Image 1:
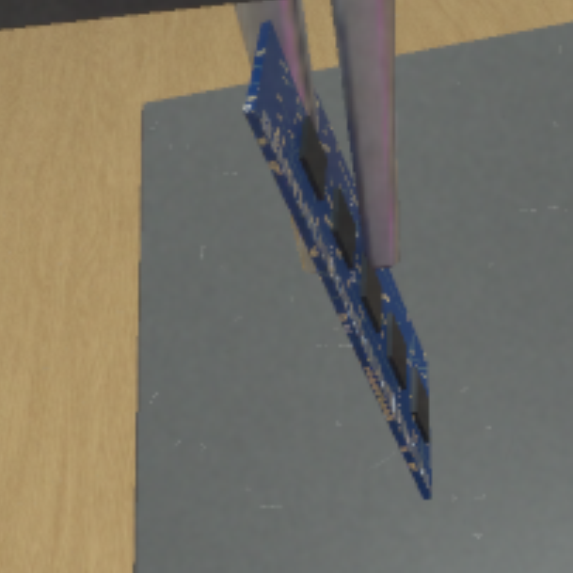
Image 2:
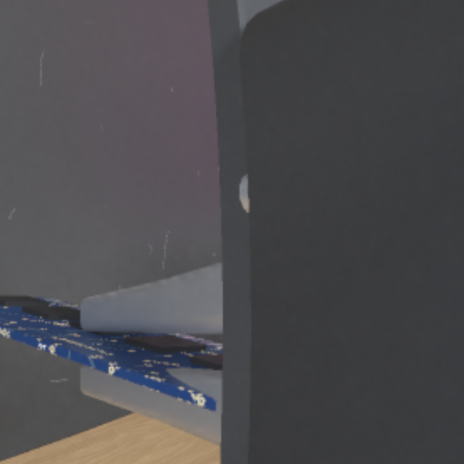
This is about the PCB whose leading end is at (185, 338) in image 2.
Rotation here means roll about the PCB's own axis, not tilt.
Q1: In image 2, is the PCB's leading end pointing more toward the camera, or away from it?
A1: away
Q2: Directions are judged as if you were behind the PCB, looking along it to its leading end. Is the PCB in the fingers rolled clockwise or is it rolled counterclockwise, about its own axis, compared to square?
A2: clockwise
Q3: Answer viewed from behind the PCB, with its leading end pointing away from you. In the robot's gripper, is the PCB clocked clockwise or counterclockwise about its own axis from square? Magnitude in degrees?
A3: clockwise, 11°
